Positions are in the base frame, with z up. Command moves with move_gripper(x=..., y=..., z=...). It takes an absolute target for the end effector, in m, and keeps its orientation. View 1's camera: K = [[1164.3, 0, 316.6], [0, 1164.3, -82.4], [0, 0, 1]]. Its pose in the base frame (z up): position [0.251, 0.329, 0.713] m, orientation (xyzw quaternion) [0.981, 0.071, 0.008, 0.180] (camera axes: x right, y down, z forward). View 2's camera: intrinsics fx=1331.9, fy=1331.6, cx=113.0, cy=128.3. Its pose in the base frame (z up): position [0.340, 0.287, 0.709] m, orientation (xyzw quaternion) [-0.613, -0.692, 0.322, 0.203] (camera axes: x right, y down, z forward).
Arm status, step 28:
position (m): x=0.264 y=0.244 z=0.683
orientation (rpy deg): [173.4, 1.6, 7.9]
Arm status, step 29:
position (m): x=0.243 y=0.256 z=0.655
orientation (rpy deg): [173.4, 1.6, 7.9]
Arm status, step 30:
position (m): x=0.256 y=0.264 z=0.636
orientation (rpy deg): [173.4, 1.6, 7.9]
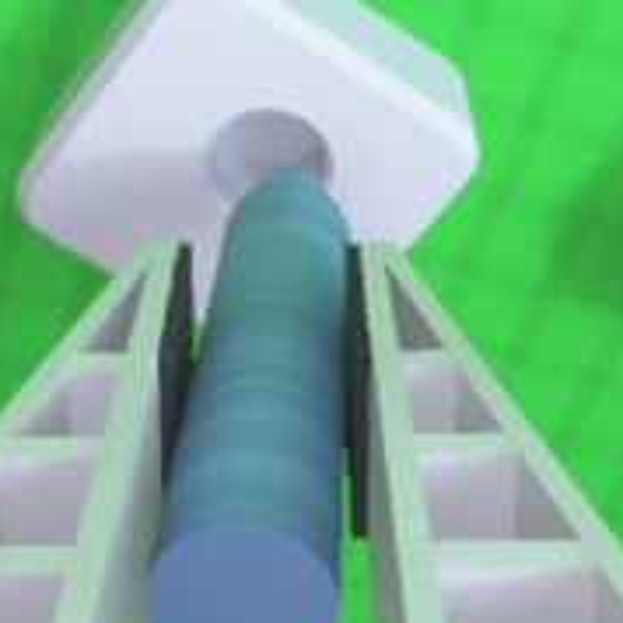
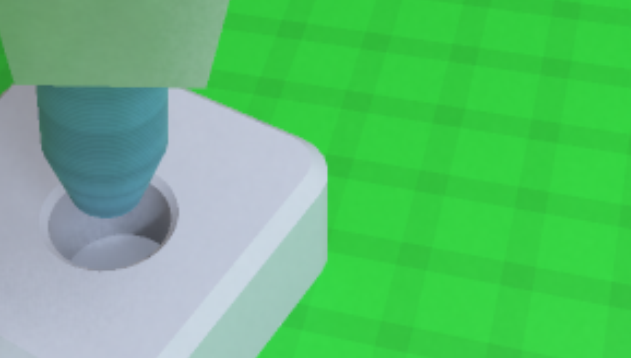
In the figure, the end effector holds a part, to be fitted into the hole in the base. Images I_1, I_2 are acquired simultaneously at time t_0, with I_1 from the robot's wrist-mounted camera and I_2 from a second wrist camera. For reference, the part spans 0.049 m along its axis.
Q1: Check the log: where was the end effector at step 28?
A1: x=0.264 y=0.244 z=0.683
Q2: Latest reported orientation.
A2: [173.4, 1.6, 7.9]
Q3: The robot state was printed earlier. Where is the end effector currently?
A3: x=0.256 y=0.264 z=0.636
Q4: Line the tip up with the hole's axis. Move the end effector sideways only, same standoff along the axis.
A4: move_gripper(x=0.253, y=0.263, z=0.636)
